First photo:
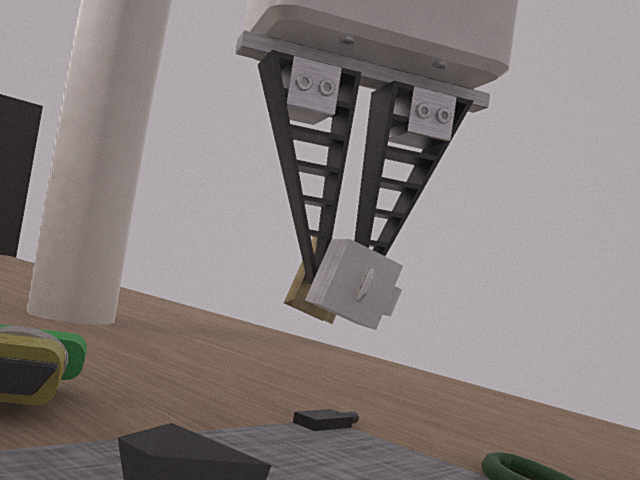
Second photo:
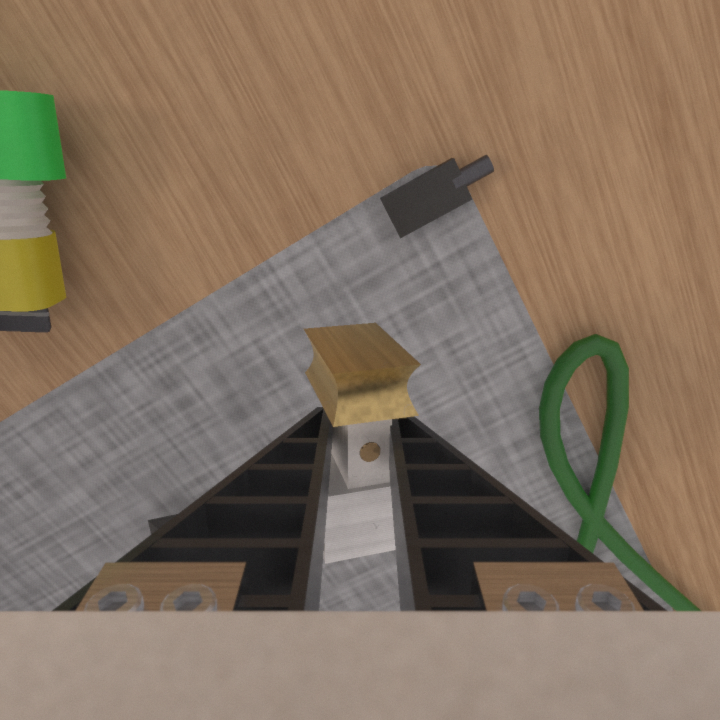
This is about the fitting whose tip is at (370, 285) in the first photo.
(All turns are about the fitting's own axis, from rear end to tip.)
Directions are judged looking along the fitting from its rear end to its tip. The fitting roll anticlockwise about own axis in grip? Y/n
Yes

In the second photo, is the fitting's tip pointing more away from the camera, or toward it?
Away

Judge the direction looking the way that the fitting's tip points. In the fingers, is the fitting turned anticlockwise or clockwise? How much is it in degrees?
16° anticlockwise

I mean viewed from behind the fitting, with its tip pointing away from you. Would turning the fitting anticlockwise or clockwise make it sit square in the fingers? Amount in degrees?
16° clockwise
